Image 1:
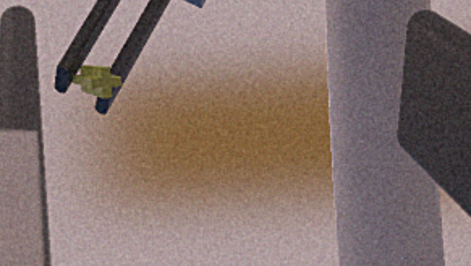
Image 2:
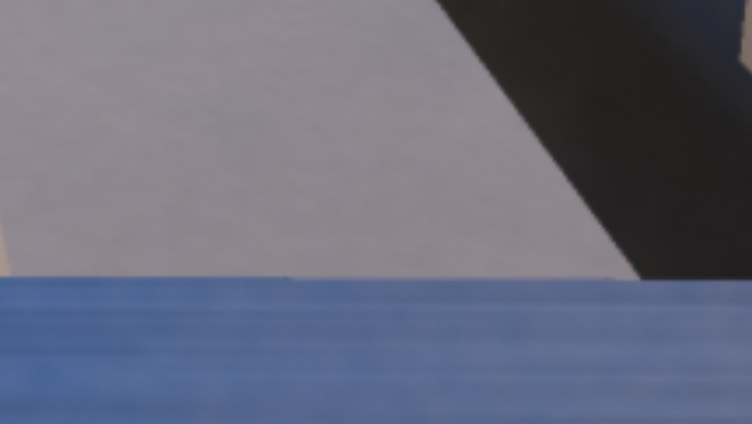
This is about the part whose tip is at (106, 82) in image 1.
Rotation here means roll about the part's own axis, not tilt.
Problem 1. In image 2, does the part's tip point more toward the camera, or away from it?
Away
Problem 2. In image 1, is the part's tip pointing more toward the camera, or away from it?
Toward
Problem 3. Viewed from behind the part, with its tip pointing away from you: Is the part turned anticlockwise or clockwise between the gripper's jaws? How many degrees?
Clockwise, 31°
